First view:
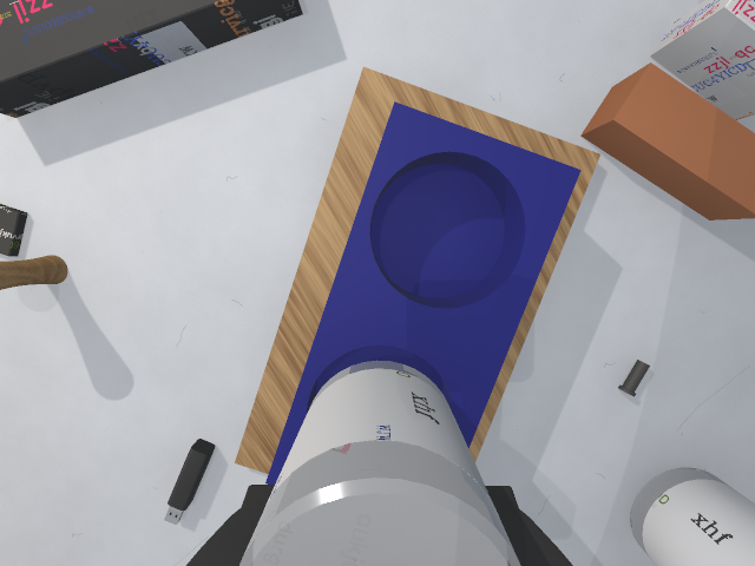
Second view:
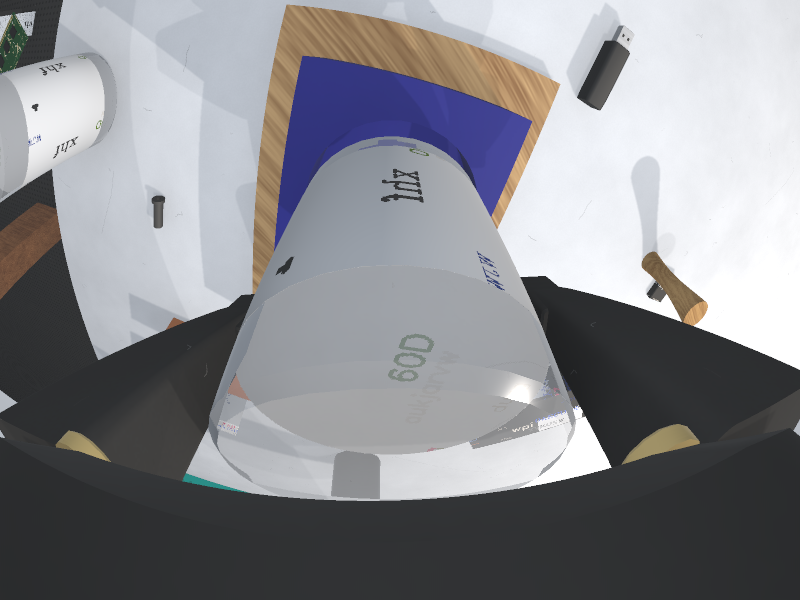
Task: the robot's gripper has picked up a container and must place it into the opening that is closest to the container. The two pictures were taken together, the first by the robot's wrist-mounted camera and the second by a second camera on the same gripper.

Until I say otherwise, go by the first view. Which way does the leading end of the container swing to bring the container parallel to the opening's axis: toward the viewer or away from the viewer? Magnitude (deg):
toward, 2°
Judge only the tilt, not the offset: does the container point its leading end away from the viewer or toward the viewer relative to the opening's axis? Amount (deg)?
away, 2°
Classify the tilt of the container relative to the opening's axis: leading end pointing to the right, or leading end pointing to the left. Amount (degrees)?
0°
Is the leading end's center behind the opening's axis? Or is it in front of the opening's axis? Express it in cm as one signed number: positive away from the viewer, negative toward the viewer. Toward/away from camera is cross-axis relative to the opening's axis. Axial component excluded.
0.0
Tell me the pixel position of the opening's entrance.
(379, 416)
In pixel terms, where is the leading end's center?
(379, 431)
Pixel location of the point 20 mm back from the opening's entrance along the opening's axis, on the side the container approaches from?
(379, 438)
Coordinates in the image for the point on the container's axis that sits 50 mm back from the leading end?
(379, 507)
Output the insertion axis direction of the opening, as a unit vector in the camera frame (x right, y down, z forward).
[0.00, -0.12, 0.99]
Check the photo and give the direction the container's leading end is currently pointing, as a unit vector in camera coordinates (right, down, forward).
[0.01, -0.08, 1.00]
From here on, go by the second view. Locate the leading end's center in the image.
(391, 221)
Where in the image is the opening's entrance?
(391, 205)
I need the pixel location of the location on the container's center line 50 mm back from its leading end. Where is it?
(391, 321)
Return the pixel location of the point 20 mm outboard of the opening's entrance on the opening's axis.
(390, 228)
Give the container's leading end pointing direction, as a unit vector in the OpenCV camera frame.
[-0.02, -0.67, 0.75]
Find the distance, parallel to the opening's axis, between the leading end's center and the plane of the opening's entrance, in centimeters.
1.4 cm
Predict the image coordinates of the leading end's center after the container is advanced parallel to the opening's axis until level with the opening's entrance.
(391, 205)
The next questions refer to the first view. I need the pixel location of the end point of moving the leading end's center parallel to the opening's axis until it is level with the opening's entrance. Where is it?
(379, 416)
